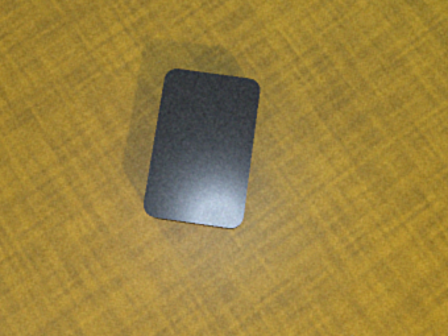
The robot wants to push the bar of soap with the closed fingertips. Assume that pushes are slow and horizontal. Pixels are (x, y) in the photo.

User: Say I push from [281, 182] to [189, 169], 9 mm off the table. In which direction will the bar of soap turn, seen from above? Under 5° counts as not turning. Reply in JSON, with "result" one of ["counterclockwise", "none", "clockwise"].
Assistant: {"result": "clockwise"}
